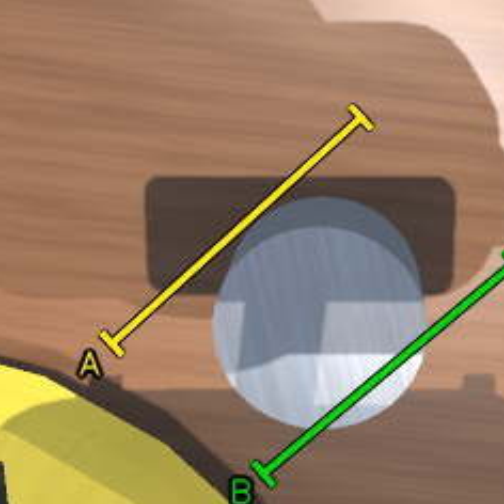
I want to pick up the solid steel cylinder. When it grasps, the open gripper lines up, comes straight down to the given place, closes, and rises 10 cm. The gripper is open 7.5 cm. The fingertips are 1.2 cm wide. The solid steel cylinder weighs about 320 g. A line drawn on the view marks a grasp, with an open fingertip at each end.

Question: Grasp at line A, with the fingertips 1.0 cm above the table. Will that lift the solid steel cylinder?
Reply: No
